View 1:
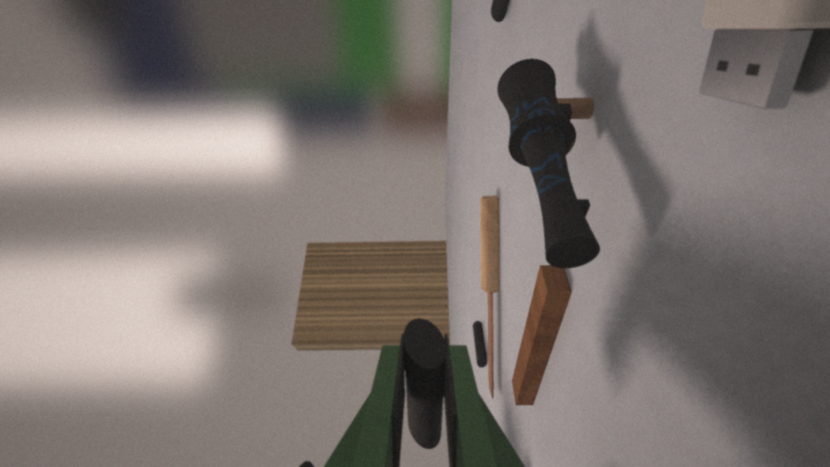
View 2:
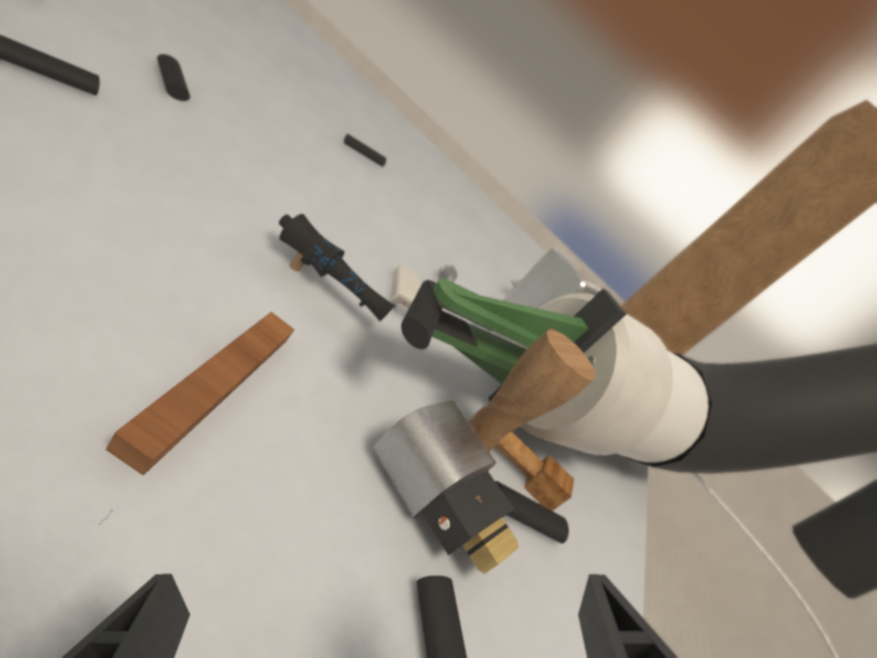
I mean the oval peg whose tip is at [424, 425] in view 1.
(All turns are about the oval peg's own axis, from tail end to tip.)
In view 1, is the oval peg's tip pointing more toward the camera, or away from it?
away
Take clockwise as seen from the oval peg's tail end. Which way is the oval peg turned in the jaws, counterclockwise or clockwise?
counterclockwise
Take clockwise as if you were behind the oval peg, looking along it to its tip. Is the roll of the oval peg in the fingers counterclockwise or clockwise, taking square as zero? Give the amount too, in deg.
counterclockwise, 19°
